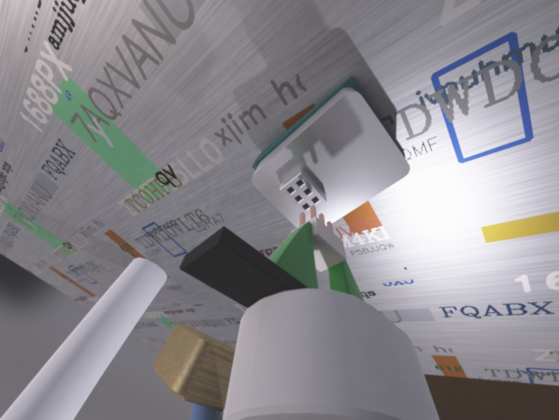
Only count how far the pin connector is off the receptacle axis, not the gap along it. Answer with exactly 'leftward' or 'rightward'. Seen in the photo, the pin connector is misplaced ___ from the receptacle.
rightward
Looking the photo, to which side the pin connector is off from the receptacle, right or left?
Right
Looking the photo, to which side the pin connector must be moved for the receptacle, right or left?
Left
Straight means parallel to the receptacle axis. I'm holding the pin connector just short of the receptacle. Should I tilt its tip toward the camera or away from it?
Away from the camera.
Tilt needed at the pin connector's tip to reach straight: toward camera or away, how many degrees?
Away, 8.0°
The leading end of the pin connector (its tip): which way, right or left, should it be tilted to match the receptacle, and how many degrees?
Right, 2.9°
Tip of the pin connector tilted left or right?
Left
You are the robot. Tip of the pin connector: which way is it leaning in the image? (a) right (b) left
b
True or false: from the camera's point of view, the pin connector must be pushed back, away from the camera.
False
